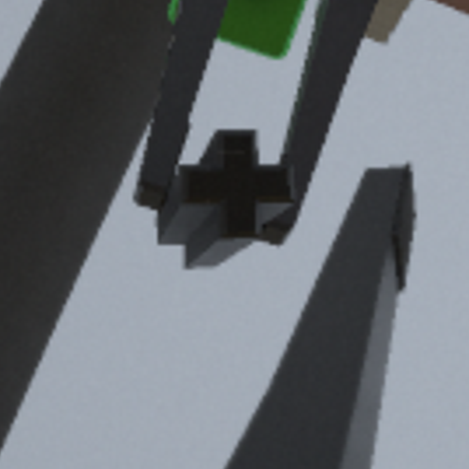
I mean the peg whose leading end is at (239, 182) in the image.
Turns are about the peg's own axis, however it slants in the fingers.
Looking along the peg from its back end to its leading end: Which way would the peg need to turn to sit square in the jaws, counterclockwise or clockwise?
counterclockwise
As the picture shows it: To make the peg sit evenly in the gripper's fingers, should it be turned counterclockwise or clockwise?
clockwise
